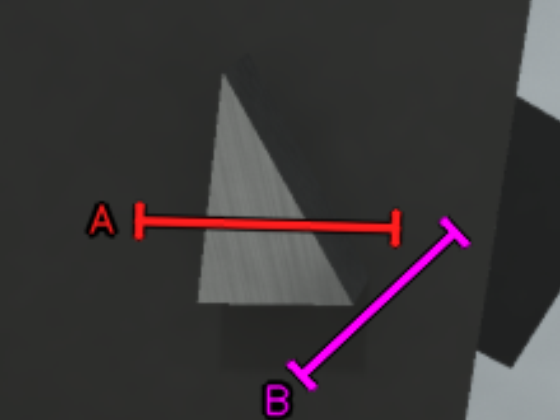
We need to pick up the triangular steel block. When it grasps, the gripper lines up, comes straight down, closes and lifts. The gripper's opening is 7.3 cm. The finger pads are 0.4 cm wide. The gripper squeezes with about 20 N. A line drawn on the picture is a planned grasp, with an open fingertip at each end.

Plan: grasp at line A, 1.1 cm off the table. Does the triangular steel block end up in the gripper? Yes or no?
Yes
